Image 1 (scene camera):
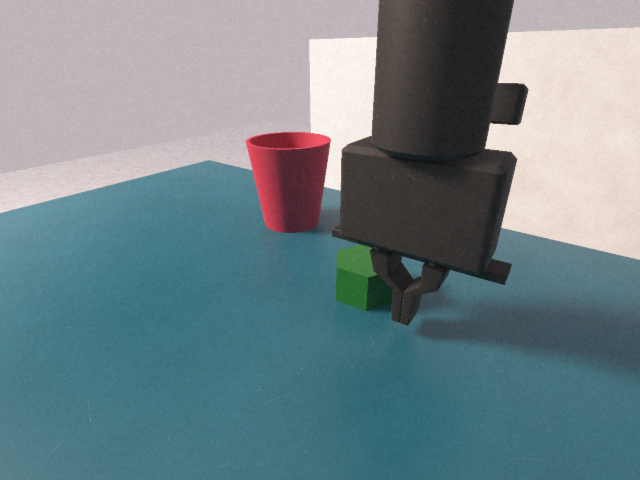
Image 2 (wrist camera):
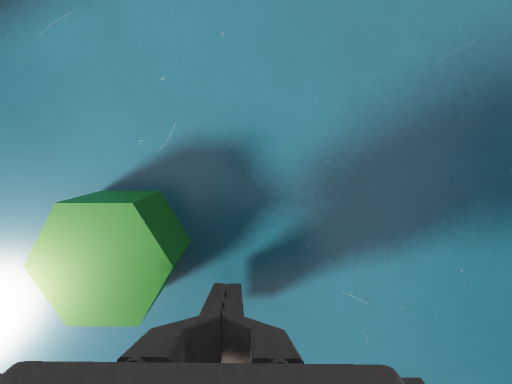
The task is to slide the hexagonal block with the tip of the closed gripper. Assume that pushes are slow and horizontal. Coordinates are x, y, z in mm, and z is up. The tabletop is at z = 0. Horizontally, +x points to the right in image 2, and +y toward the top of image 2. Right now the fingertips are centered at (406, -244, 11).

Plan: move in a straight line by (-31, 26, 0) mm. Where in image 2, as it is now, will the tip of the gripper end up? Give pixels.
(150, 246)

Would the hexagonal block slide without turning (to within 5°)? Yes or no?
No
